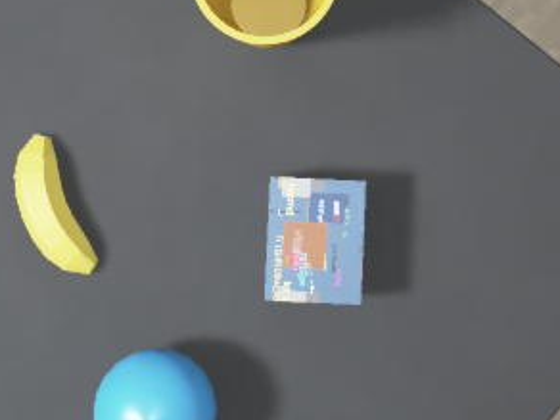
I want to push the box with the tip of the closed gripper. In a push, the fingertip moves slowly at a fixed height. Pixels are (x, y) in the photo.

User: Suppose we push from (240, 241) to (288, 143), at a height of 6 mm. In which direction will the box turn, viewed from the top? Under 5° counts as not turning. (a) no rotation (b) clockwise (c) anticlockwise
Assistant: b
